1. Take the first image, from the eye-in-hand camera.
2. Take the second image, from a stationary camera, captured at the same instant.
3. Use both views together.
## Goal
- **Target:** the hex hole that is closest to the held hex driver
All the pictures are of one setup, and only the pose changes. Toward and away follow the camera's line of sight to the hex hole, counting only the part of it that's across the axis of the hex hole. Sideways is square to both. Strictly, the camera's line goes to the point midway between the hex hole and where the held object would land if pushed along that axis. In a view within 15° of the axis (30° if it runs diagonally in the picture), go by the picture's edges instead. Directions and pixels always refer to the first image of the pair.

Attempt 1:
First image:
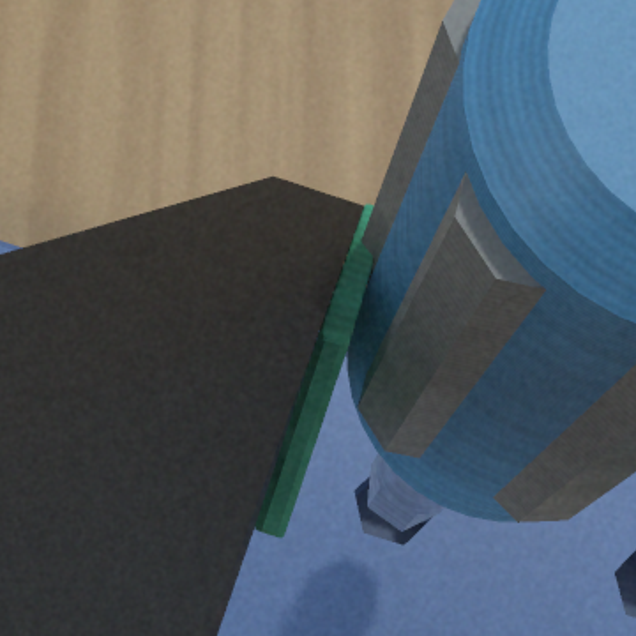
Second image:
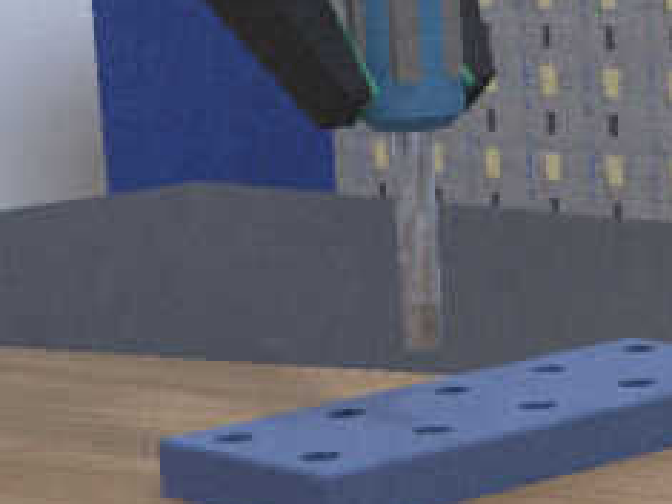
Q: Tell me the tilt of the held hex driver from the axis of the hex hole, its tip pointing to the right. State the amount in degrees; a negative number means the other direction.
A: -0.7

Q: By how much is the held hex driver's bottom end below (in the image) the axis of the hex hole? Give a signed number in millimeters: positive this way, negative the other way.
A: 1.6

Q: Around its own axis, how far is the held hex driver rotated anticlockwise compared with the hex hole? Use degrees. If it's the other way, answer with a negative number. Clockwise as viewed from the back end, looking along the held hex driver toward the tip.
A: -18.0

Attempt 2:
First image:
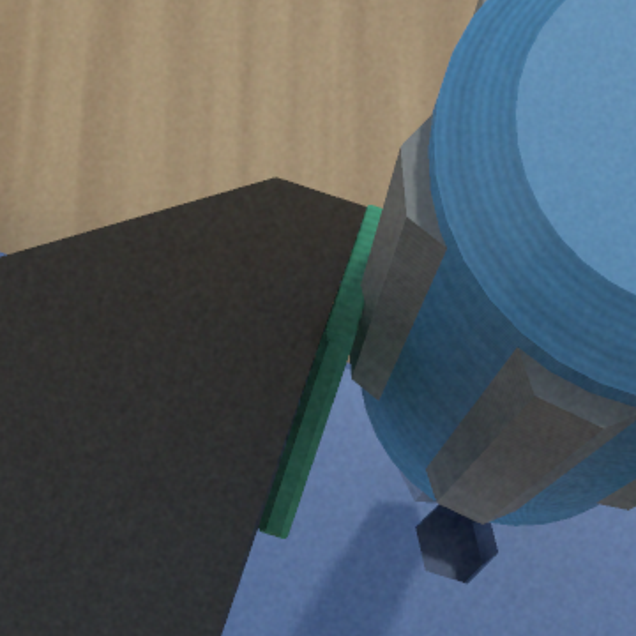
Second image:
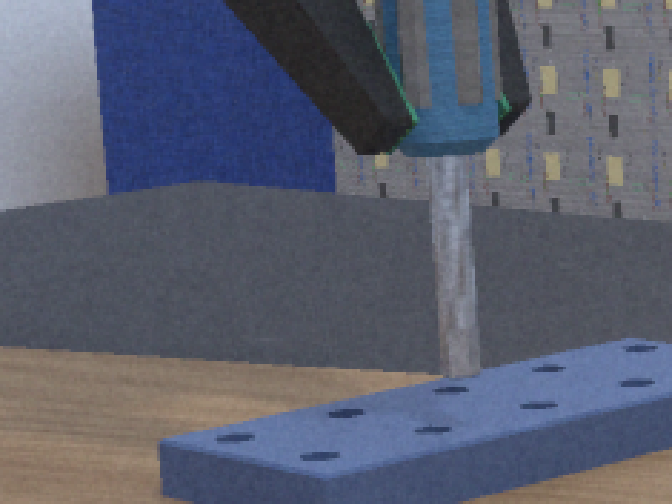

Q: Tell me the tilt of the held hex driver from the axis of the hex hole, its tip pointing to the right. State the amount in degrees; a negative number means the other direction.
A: 1.5

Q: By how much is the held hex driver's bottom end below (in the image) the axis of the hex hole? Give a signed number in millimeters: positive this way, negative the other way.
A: -5.3

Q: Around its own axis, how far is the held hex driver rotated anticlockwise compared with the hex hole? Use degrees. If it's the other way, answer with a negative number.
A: 14.6

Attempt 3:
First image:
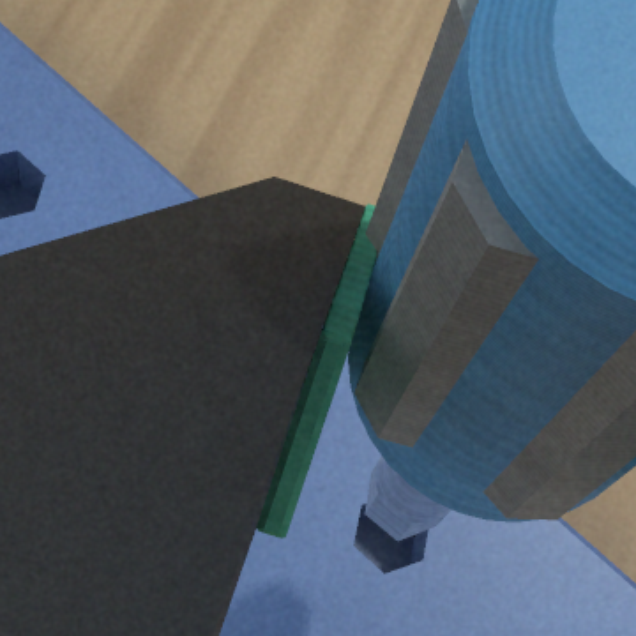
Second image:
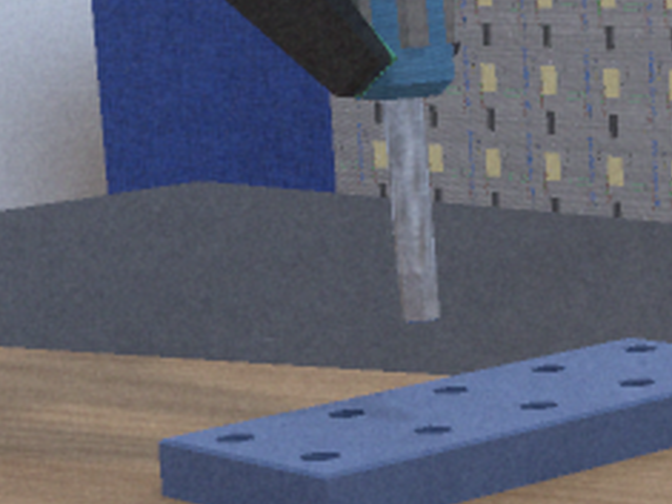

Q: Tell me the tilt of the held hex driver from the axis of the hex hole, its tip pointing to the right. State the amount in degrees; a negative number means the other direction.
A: 1.7

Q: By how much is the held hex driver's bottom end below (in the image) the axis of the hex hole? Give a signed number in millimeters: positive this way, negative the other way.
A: 1.7

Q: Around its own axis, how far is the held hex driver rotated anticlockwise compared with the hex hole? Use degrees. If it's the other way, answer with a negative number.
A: 2.2

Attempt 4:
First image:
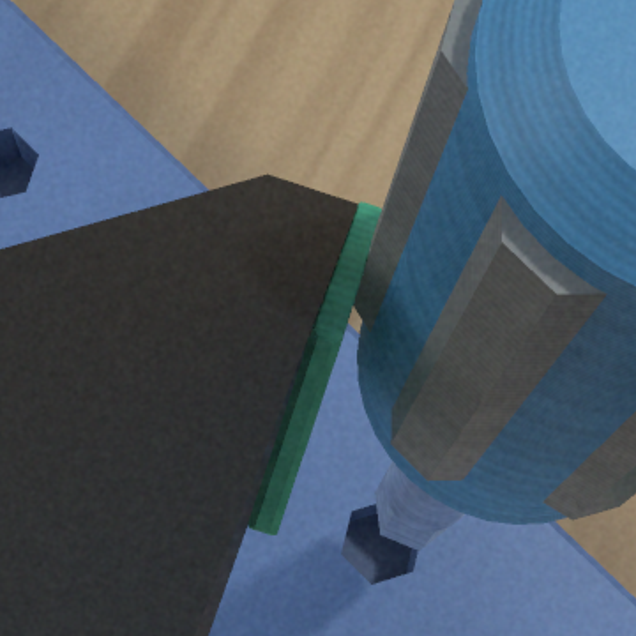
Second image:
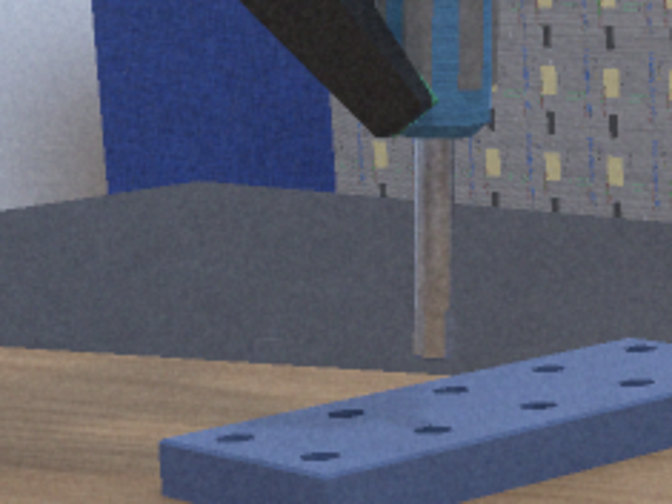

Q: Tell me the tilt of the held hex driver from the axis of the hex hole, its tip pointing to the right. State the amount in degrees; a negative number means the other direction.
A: -2.3

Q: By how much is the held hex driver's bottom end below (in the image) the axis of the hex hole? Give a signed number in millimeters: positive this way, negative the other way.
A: -1.2

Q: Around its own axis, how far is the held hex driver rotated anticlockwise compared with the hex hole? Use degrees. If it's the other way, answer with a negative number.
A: 21.4

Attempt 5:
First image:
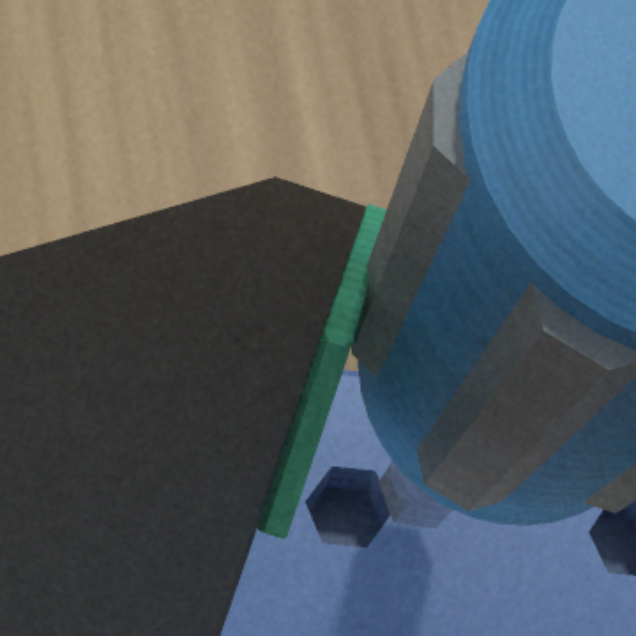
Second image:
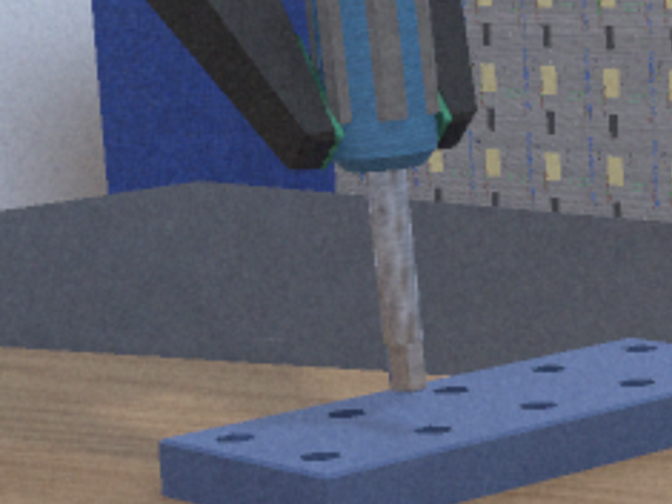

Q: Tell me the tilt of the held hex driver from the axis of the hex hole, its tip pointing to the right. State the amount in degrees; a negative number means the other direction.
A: -1.6

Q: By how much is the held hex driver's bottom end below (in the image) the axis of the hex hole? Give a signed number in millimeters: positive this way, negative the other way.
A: 0.2

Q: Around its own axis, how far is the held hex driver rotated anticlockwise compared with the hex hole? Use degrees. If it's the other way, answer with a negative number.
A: -1.9

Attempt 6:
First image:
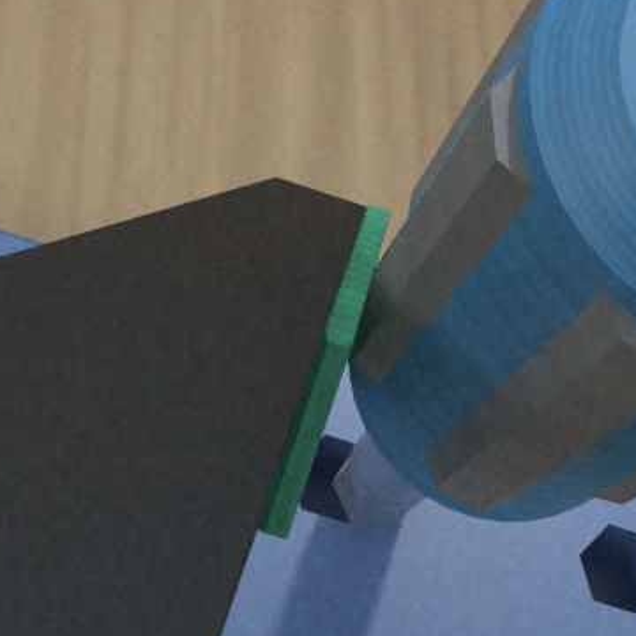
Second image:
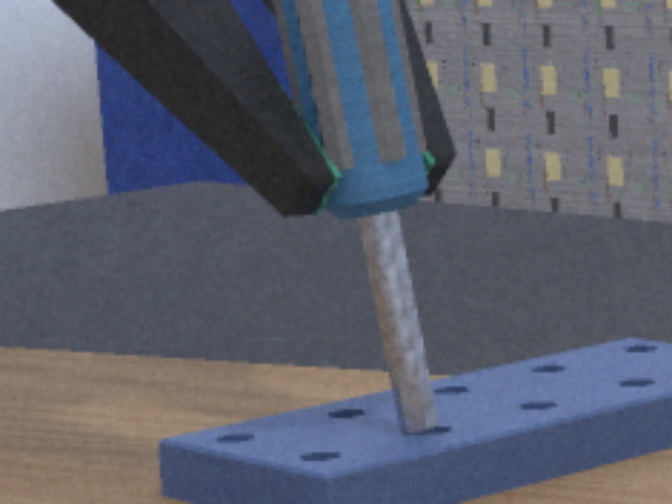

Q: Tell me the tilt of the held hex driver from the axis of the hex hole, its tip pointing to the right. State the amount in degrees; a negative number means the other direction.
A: -5.0

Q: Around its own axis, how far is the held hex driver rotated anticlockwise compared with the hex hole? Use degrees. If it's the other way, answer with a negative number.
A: 13.8
